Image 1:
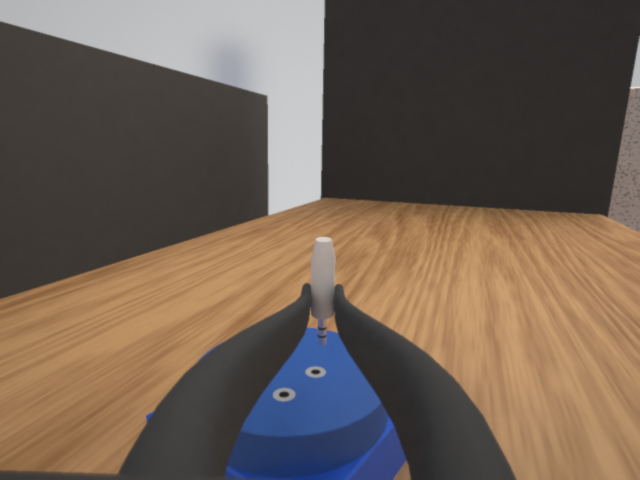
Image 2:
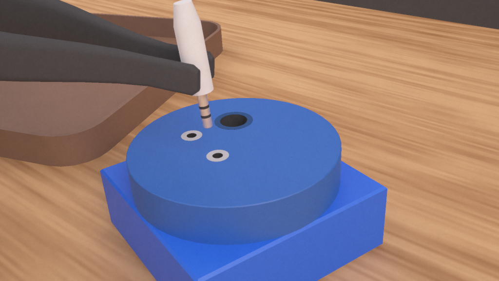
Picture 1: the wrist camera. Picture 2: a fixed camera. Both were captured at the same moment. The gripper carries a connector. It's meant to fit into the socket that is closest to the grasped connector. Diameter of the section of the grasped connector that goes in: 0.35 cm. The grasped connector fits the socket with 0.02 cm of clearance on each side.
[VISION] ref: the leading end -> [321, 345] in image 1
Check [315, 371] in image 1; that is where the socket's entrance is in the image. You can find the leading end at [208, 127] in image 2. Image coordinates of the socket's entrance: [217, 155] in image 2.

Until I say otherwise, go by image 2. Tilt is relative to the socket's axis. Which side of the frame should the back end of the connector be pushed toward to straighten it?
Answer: Right

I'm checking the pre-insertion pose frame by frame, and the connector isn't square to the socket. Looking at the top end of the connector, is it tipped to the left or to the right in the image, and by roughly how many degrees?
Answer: To the left, about 5.2°

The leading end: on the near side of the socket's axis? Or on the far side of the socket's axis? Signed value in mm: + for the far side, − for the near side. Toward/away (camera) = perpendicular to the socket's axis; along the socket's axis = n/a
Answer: -1.4

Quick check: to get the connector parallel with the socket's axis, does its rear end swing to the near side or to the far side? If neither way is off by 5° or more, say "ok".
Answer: ok

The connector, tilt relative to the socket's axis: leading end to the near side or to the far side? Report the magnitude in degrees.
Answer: Near side, 3.0°
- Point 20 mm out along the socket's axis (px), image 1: [316, 326]
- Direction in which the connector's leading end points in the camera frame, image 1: [-0.01, 0.95, 0.32]
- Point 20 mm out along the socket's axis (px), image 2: [212, 106]
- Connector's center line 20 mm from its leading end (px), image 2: [197, 74]
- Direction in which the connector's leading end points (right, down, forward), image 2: [0.15, 0.88, 0.45]
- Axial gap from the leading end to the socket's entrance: 12.8 mm
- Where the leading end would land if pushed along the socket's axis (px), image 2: [211, 158]
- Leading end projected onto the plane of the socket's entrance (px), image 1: [321, 374]

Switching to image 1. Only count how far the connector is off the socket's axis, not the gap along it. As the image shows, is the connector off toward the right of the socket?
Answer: Yes
